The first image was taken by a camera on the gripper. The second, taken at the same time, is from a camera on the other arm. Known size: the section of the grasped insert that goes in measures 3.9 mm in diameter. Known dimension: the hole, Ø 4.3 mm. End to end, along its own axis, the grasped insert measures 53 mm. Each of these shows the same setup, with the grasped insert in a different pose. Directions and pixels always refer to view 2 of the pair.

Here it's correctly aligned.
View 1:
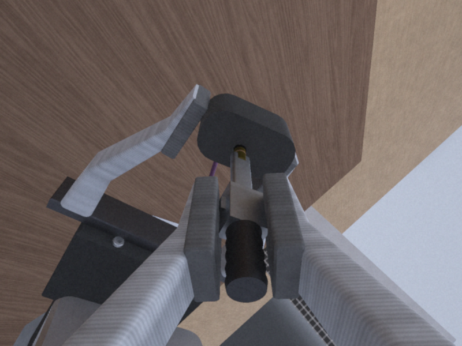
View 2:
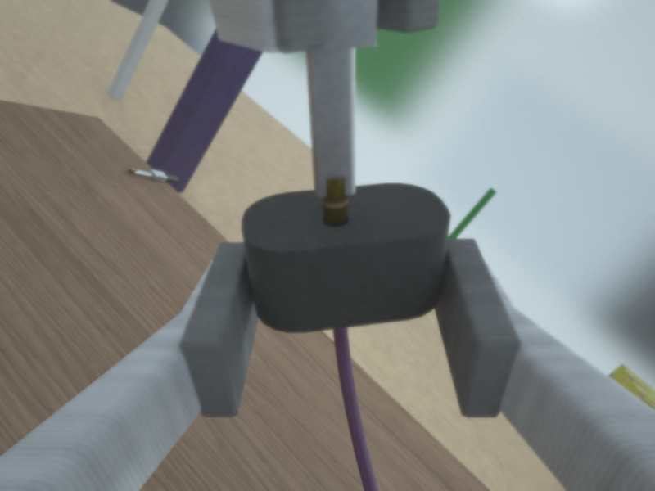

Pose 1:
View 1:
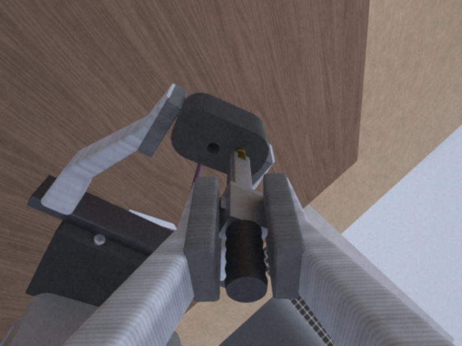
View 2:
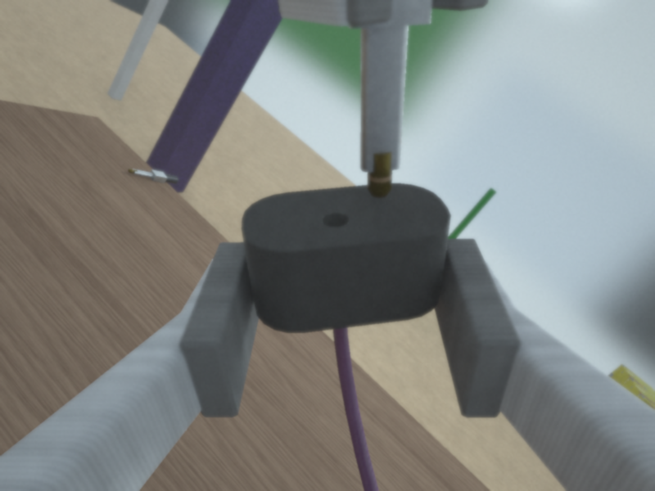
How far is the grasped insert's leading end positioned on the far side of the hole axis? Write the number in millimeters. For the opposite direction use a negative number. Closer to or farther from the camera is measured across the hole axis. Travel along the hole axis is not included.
5.3
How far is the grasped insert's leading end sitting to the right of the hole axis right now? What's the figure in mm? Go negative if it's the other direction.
6.9
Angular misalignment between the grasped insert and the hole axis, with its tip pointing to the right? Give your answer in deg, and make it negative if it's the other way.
0
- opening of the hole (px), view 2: [335, 219]
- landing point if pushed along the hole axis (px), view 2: [378, 203]
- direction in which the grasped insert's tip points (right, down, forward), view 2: [0.04, 0.83, 0.56]
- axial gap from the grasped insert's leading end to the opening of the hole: 1.7 mm

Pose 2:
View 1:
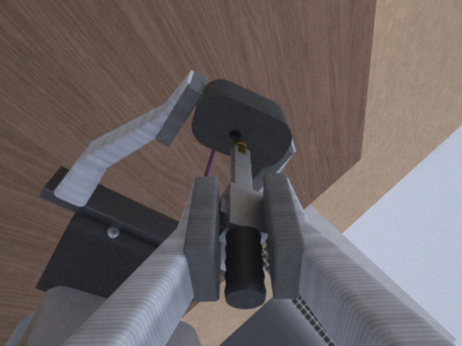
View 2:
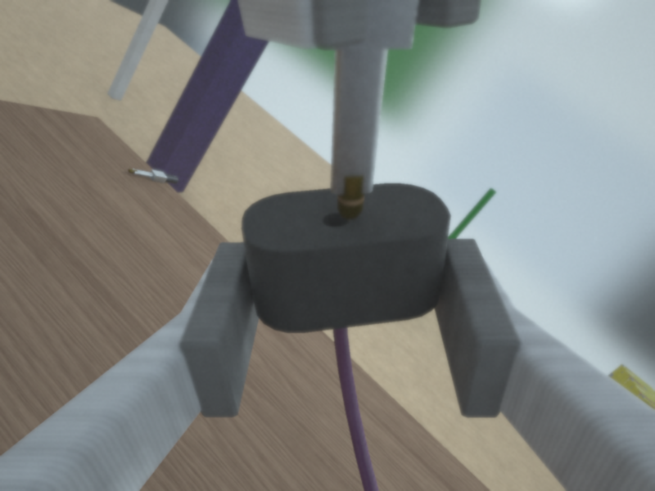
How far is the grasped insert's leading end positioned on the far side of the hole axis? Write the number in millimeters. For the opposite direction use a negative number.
-0.4
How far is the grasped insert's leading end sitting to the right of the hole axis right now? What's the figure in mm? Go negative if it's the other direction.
2.2
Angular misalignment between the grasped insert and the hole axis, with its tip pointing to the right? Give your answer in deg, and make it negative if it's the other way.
-4
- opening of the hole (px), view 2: [335, 219]
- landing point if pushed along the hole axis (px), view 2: [349, 220]
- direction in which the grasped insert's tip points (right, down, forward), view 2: [-0.03, 0.77, 0.64]
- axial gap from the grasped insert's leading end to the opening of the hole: 1.1 mm

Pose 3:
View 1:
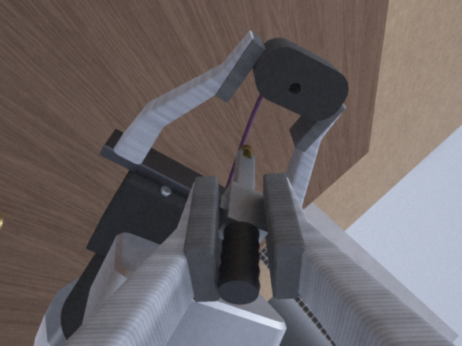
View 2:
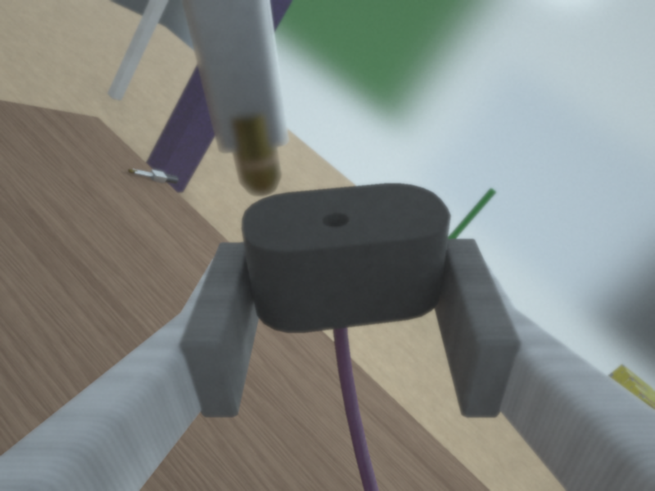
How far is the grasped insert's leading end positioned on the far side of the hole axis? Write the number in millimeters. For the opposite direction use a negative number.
-20.8
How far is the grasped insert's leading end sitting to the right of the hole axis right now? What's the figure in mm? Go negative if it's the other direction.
-8.4
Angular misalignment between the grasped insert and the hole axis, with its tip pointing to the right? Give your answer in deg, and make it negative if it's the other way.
2
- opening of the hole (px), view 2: [335, 219]
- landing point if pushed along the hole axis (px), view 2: [279, 314]
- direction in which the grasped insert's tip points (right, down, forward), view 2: [0.08, 0.79, 0.61]
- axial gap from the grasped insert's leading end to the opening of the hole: 16.2 mm

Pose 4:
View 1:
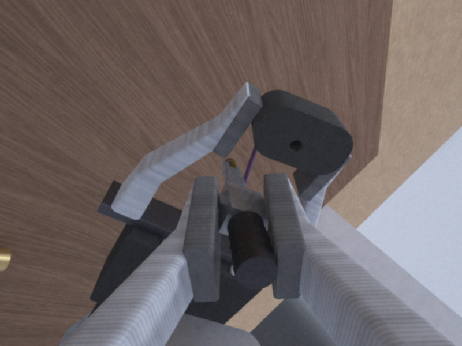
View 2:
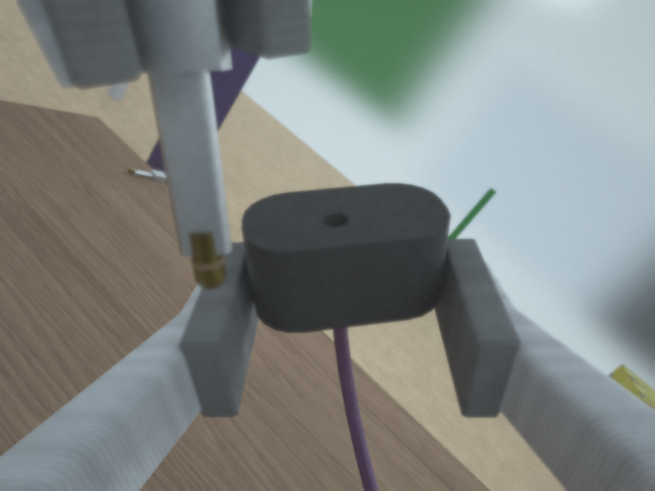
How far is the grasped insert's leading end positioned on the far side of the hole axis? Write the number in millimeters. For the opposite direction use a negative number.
-13.2
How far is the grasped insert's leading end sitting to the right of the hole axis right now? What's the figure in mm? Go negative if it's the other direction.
-18.2
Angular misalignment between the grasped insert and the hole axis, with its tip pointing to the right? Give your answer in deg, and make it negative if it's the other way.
-2
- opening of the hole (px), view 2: [335, 219]
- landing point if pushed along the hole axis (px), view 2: [212, 286]
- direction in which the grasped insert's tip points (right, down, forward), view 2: [0.03, 0.92, 0.39]
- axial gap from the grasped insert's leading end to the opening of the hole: 0.4 mm
